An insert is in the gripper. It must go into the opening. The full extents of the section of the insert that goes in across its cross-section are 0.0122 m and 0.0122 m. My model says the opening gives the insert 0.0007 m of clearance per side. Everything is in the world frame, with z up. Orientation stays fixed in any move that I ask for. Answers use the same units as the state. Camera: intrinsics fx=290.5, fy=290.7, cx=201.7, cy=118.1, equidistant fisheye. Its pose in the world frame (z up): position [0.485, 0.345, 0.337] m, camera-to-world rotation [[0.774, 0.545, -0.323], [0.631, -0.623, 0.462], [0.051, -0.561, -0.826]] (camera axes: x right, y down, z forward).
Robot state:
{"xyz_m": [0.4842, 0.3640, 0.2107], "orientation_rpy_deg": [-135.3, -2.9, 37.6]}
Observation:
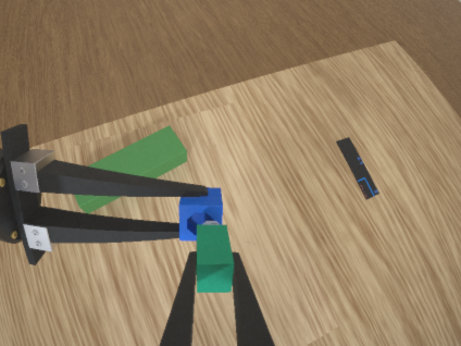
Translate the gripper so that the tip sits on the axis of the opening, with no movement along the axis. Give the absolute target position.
[0.4790, 0.3623, 0.2124]
